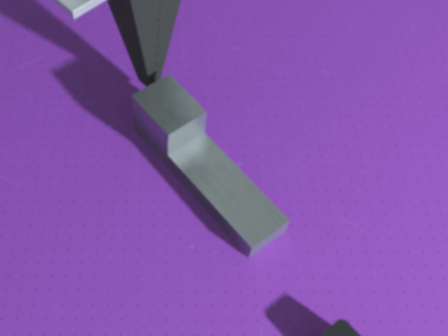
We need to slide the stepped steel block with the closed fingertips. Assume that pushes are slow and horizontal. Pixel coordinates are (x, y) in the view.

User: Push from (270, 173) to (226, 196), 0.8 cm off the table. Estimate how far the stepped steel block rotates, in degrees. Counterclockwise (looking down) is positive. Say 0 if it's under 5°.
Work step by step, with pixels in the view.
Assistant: In the view, it goes mostly left.
The center of mass is at (194, 153). Projected to the push's height, it's at (193, 159).
The push's line passes below the center of mass.
Pushing left, below the center of mass, turns it clockwise.
Answer: -19
